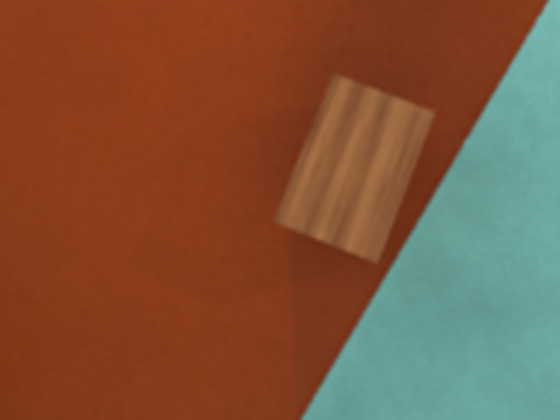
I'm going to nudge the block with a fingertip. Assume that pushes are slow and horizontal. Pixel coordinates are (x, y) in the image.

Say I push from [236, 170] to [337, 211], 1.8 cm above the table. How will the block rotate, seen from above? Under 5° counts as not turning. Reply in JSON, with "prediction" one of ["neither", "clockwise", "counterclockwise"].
{"prediction": "counterclockwise"}
